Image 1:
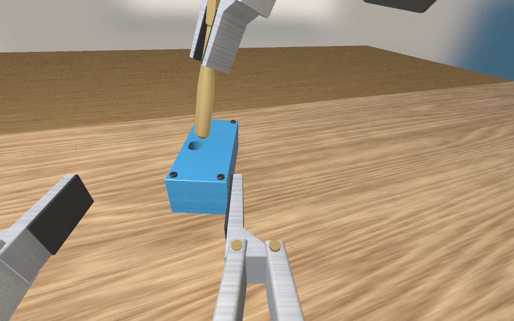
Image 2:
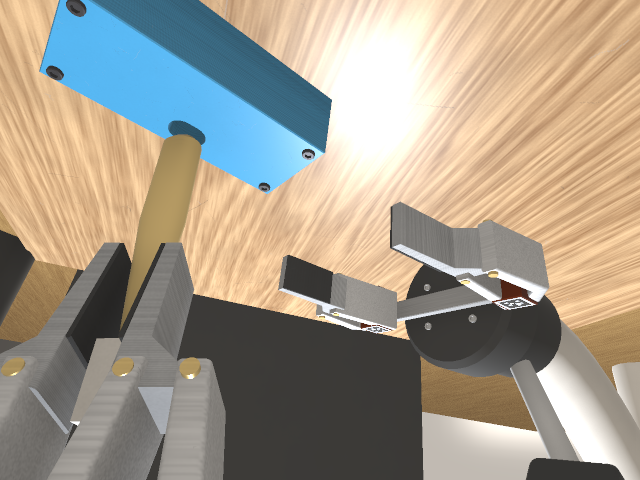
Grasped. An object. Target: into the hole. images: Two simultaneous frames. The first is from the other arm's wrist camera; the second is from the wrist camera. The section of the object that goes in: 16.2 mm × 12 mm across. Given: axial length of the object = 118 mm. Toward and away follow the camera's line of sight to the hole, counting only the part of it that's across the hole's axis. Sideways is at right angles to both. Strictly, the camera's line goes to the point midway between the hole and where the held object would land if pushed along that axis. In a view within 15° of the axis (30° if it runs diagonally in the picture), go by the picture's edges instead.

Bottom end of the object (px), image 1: (201, 136)
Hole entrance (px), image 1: (195, 145)
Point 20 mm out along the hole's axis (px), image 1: (193, 126)
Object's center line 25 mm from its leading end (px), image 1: (203, 111)
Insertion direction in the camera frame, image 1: [-0.04, 0.82, 0.58]
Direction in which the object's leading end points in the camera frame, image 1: [-0.21, 0.78, 0.59]
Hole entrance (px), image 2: (187, 133)
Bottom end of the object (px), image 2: (184, 140)
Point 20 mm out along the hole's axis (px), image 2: (174, 167)
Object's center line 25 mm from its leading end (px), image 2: (173, 182)
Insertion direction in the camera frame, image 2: [0.11, -0.85, 0.52]
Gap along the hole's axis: 9.8 mm
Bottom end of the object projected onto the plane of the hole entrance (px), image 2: (190, 124)
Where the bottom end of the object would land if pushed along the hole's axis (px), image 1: (202, 144)
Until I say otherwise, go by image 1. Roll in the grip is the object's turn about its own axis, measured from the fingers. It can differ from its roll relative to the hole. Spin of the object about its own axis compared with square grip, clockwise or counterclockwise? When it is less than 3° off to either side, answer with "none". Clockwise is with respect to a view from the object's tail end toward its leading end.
none
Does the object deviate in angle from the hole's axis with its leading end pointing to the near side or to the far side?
Far side
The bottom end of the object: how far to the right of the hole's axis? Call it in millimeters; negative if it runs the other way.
6.6
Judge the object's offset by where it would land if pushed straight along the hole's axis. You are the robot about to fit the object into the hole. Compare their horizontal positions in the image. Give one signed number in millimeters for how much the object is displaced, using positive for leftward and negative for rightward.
-6.6 mm
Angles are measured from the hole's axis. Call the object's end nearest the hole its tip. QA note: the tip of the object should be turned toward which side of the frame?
Right
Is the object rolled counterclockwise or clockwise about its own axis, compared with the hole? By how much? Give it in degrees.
40° counterclockwise
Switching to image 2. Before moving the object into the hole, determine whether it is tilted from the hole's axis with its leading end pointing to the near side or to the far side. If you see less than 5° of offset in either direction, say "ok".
Far side
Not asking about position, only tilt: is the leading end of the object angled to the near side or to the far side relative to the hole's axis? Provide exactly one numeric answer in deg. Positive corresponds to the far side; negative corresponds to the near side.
9
